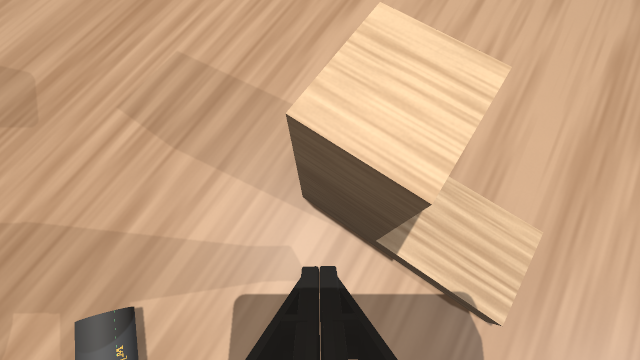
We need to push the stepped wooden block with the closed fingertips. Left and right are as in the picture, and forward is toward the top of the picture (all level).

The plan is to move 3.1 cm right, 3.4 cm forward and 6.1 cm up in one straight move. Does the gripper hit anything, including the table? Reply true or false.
true
